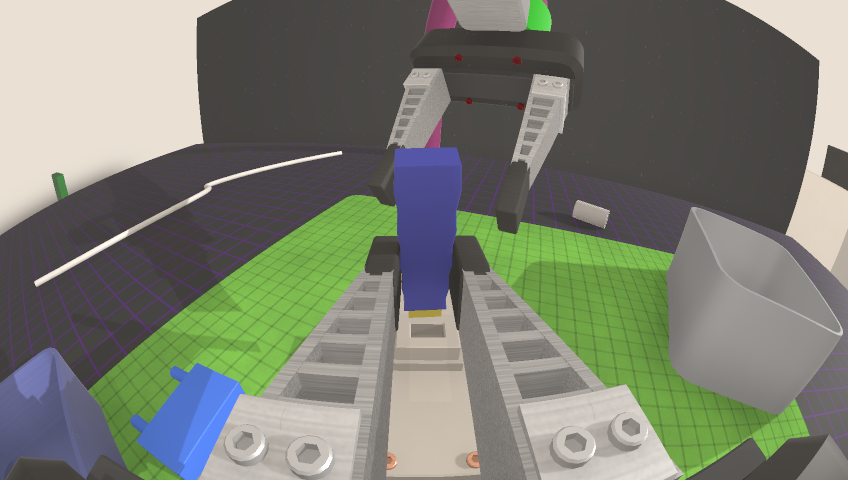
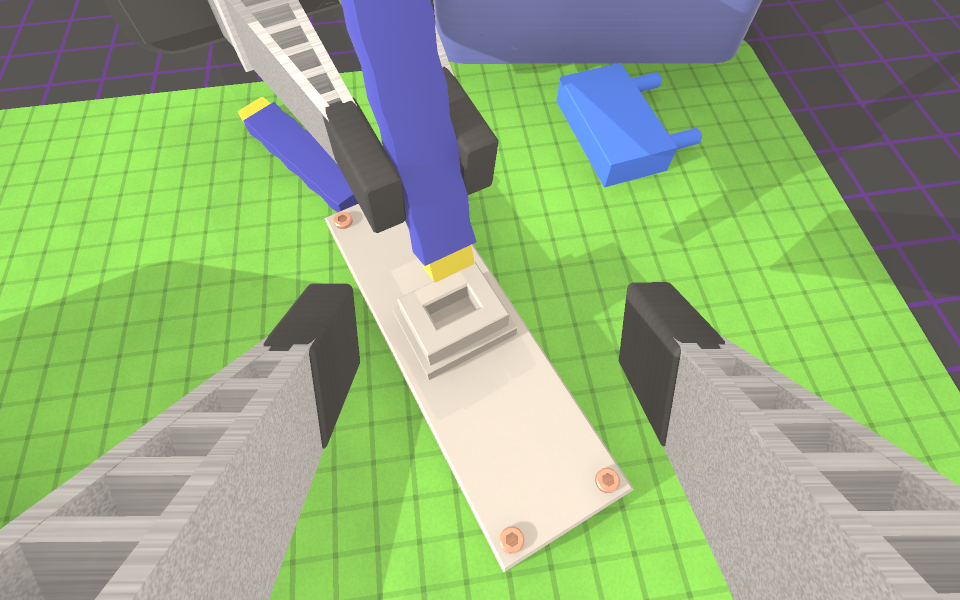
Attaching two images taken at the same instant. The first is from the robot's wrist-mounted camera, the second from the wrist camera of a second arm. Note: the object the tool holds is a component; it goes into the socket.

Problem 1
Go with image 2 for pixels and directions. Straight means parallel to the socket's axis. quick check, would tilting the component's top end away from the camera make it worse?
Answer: yes

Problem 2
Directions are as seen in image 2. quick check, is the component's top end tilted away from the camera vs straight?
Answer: yes

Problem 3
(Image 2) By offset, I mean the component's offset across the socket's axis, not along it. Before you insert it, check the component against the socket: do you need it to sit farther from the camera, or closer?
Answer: Closer

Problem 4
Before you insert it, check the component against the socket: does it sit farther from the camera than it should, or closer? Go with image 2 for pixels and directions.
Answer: Farther

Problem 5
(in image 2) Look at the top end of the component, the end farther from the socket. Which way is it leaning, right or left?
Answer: Left

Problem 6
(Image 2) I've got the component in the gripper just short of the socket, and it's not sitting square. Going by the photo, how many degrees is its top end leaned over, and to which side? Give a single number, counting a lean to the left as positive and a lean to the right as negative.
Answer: 5°

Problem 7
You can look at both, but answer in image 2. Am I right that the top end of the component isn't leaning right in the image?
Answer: Yes
